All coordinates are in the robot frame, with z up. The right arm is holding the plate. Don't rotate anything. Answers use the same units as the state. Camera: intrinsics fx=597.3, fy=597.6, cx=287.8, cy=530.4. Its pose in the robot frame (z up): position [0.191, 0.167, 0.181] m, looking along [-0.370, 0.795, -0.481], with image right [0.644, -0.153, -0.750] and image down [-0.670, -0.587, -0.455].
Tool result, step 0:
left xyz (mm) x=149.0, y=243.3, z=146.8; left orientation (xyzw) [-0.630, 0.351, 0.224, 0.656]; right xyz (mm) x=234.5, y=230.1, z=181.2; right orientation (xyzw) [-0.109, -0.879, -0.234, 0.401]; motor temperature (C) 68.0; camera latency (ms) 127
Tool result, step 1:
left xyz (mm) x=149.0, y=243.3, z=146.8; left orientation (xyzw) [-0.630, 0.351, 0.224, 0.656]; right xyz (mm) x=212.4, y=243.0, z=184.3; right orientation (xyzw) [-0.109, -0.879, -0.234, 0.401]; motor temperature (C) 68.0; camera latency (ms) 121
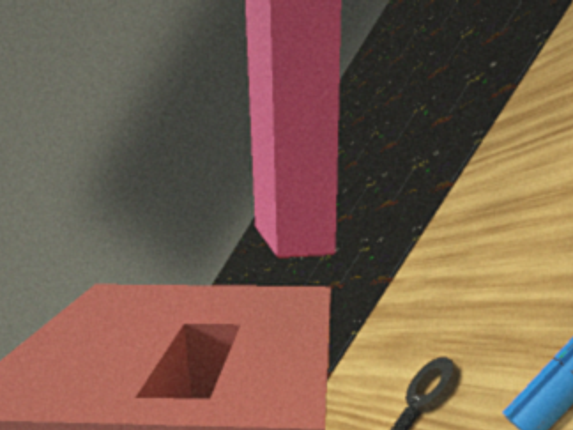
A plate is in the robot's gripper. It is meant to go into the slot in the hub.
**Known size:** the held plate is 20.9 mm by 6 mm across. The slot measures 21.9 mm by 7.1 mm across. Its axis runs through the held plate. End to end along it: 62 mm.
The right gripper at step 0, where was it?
x=234.5, y=230.1, z=181.2
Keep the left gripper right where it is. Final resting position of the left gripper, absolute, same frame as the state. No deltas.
x=149.0, y=243.3, z=146.8
